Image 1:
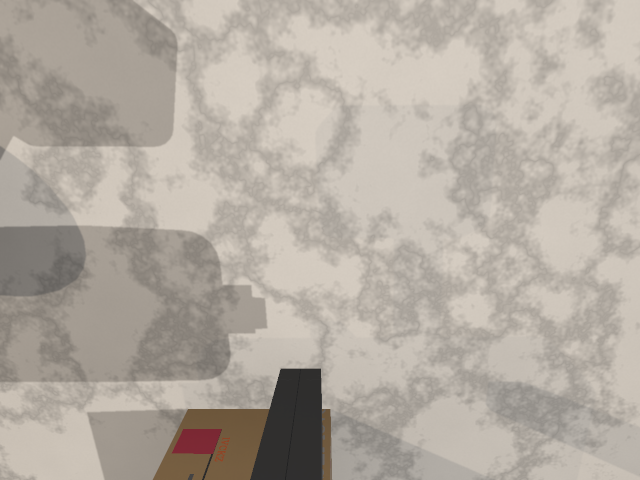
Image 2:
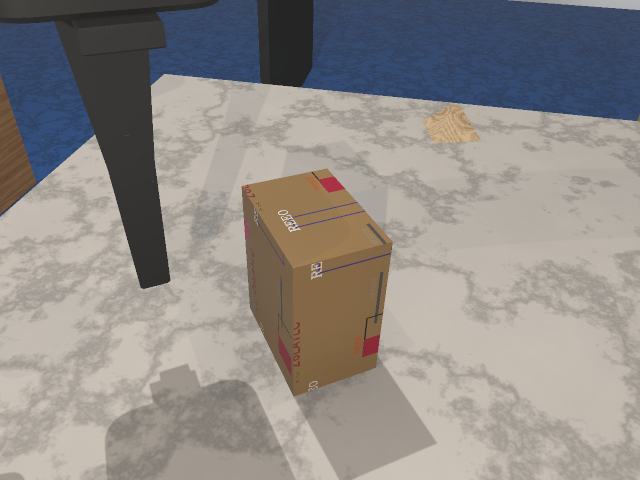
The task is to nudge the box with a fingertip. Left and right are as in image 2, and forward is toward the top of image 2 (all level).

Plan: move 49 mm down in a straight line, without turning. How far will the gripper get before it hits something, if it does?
About 42 mm
